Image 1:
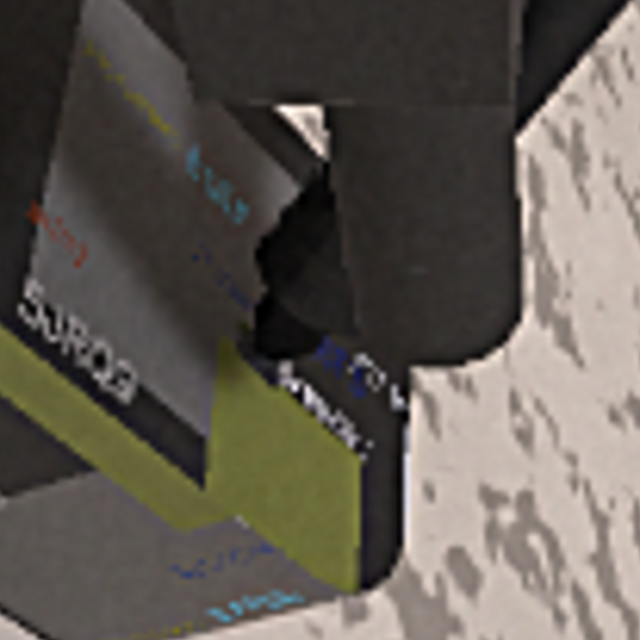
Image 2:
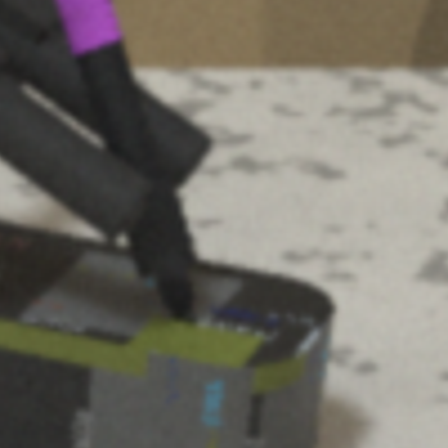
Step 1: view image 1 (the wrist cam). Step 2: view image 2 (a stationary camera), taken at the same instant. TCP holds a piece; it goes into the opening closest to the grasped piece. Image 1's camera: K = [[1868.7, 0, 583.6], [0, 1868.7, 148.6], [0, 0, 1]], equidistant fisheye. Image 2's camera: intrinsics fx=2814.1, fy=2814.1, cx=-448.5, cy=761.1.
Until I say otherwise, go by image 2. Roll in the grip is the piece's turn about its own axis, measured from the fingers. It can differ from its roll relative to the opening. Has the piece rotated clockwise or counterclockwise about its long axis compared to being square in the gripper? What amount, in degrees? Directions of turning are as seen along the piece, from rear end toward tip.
Can't tell exactly from this view: somewhere between 13° clockwise and 22° counterclockwise. I'd look again from closer, or from another side.

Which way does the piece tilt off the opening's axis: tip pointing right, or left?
Right

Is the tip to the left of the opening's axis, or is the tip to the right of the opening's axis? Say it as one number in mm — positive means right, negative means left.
-0.1

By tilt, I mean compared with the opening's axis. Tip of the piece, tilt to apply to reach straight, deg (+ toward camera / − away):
-18°

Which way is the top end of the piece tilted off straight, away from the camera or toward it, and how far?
Away from the camera, 18 degrees

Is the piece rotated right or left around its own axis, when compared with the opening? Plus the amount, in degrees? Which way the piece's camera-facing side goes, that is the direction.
Can't tell exactly from this view: somewhere between 34° left and 1° right. I'd look again from closer, or from another side.
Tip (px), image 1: [267, 351]
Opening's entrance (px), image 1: [259, 355]
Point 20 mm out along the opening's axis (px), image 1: [511, 270]
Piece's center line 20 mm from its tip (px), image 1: [417, 162]
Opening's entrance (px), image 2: [184, 318]
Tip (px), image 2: [183, 314]
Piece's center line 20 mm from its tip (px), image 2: [145, 194]
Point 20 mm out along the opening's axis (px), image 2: [196, 201]
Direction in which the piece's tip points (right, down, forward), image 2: [0.34, 0.92, 0.18]
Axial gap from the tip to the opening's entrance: 0.7 mm
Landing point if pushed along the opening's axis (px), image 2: [183, 318]
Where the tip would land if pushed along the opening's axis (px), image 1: [258, 354]
